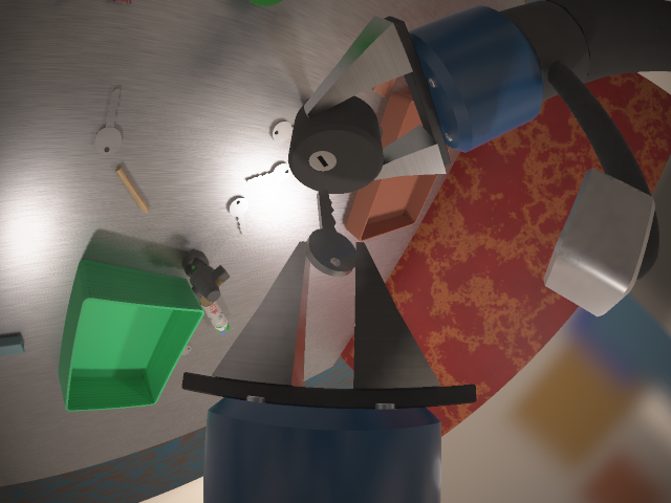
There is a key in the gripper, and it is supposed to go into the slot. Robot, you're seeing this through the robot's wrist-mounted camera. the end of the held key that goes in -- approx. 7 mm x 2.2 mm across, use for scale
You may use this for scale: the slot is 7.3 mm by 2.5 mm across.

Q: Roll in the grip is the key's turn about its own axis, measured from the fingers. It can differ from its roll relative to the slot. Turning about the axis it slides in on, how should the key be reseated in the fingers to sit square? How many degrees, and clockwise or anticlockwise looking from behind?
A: 28.7 degrees anticlockwise
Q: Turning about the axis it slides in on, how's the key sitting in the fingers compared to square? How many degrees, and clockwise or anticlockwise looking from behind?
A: 28.7 degrees clockwise
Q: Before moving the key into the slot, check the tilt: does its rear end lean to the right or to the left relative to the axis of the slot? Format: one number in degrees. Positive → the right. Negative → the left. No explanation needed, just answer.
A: 5.6
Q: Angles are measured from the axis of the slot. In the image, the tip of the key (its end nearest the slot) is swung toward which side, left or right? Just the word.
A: left
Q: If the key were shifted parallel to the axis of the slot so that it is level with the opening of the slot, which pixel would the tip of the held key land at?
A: (325, 168)
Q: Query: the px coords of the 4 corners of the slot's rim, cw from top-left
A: (316, 157), (321, 155), (328, 165), (324, 167)
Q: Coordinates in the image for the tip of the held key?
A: (324, 191)
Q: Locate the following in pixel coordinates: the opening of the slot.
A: (322, 161)
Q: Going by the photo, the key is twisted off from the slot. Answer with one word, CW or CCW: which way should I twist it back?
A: CW
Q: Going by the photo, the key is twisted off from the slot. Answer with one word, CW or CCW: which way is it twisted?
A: CCW
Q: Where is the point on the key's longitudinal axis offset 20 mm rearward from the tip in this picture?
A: (327, 221)
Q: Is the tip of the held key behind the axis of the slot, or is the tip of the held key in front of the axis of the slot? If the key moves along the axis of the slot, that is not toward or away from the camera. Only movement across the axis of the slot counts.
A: Behind
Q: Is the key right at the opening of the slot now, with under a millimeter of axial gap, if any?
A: No
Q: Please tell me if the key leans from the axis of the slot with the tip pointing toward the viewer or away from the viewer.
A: Away
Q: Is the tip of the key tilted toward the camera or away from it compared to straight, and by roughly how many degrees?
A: Away from the camera, 9.8°
